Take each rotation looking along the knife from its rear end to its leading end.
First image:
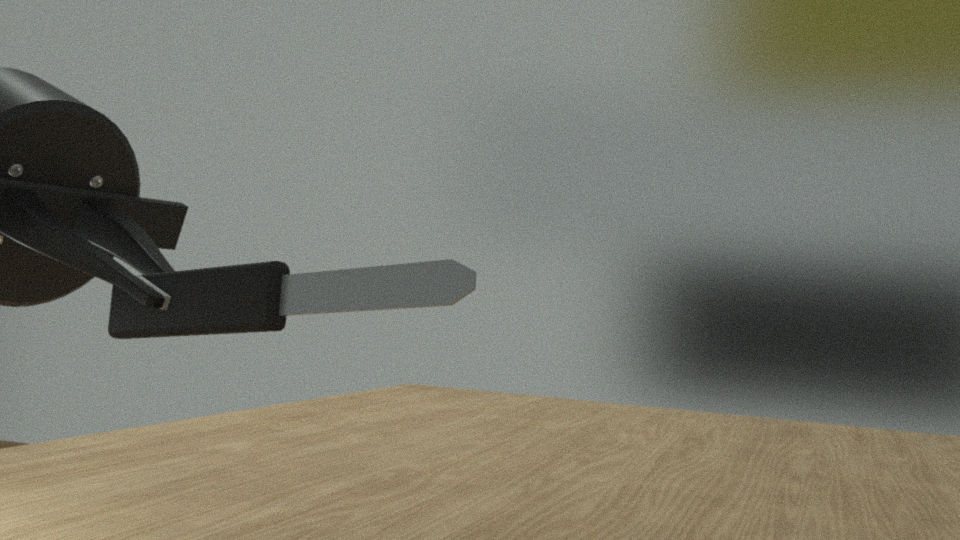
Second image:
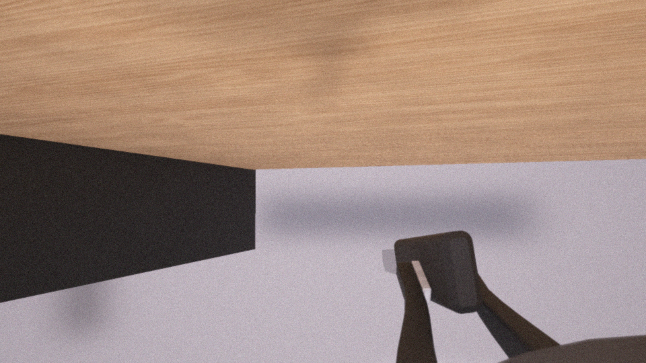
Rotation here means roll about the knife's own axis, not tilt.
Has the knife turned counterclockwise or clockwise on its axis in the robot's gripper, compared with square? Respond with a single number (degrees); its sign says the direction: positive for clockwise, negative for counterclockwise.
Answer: -6
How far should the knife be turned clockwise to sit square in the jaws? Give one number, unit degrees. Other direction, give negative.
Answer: 6
